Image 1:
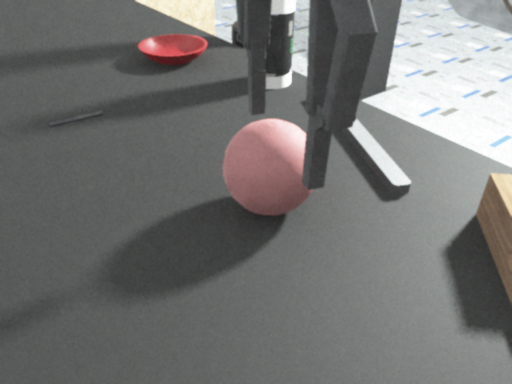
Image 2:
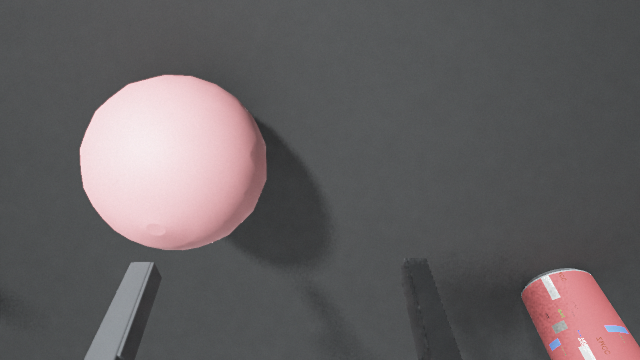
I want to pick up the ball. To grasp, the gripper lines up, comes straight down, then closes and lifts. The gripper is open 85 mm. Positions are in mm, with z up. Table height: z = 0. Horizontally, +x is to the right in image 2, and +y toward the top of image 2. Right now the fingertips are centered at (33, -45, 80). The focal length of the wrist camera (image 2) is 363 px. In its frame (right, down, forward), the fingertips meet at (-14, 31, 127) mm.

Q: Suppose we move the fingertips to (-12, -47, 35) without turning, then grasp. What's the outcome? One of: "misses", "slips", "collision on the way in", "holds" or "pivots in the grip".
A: holds

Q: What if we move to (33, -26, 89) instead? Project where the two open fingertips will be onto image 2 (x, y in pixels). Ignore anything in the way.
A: (130, 262) and (416, 258)

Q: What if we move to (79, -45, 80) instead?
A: (290, 266) and (528, 262)

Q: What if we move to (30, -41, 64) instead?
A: (159, 229) and (386, 226)

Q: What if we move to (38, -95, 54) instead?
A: (215, 282) and (386, 279)

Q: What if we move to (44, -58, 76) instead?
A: (200, 280) and (420, 276)

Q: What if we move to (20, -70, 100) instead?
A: (124, 359) and (364, 353)
